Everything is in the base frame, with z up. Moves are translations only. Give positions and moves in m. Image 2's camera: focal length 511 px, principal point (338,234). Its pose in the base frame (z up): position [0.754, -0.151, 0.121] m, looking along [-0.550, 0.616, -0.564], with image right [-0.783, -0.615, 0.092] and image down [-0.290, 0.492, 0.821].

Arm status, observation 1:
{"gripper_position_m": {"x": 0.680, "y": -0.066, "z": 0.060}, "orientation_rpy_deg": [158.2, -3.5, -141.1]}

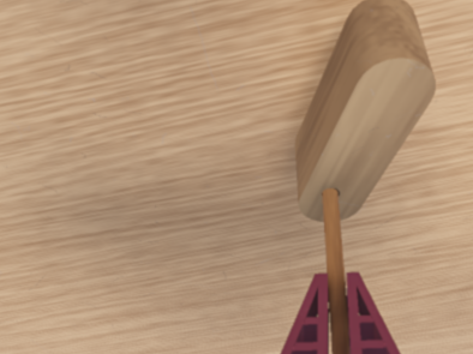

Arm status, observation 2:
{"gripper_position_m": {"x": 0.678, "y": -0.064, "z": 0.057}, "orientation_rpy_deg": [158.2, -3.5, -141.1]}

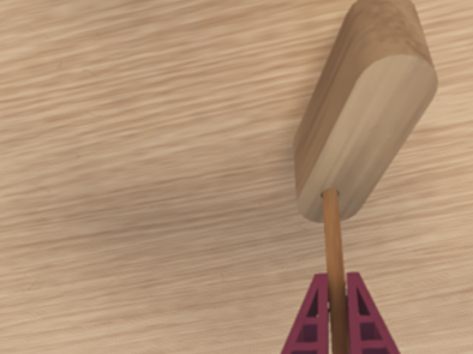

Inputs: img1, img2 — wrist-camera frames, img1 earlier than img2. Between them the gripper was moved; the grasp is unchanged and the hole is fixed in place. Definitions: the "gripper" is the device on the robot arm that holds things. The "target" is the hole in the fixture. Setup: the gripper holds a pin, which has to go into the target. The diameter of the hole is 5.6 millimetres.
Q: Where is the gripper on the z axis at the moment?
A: 0.057 m
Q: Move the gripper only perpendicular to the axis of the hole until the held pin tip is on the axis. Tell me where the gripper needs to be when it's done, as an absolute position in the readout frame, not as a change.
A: {"x": 0.677, "y": -0.063, "z": 0.057}
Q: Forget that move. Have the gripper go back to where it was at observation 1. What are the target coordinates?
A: {"x": 0.680, "y": -0.066, "z": 0.060}
